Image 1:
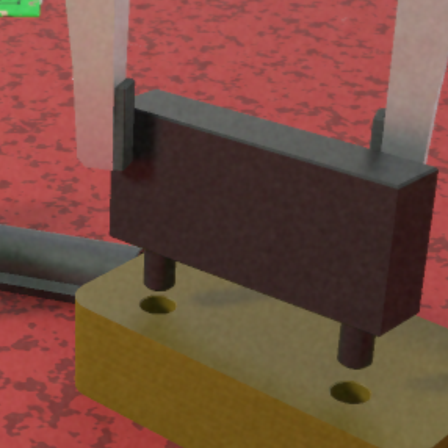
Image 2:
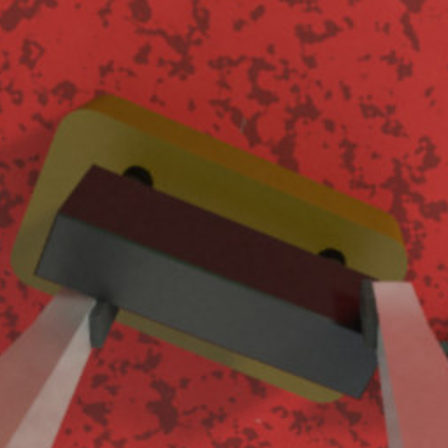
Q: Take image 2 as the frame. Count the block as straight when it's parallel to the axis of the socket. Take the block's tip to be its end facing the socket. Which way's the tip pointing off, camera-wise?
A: Toward the camera.
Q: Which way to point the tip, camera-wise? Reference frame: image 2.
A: Away from the camera.
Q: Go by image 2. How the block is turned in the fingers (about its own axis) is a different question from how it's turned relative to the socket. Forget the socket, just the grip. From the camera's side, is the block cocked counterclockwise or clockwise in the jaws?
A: clockwise
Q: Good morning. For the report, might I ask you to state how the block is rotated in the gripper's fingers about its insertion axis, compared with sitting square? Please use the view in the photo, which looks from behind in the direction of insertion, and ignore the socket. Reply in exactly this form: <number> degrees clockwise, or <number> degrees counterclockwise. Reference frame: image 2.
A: 23 degrees clockwise
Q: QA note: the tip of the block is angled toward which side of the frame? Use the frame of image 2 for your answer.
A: Left
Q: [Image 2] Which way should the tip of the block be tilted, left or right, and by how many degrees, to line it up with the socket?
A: Right, 2 degrees
